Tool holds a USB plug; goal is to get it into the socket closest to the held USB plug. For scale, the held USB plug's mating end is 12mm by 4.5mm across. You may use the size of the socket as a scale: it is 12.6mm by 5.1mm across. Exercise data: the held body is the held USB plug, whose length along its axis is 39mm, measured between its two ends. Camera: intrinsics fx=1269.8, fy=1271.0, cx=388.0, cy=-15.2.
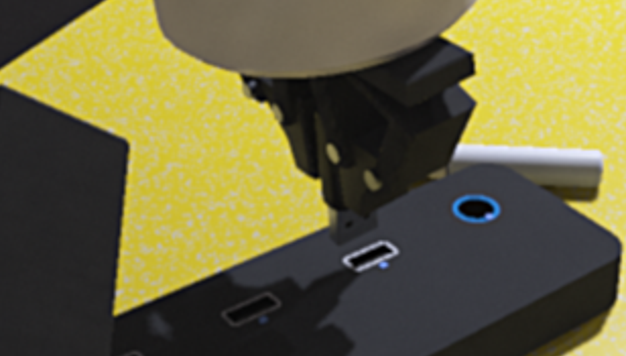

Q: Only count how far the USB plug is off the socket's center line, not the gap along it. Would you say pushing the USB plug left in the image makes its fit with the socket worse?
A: Yes
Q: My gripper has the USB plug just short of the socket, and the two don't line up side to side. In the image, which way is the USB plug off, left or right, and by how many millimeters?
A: Left, 4 mm
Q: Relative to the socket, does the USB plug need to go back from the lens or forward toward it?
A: Back from the lens, 2 mm.
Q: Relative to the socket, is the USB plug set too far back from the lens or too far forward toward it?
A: Too far forward toward the lens, 2 mm.
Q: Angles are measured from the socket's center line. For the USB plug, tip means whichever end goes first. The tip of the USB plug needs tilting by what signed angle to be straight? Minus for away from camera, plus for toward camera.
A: +6°
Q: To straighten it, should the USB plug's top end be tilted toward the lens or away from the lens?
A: Away from the lens, 6 degrees.
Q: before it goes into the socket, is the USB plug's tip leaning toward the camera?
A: no
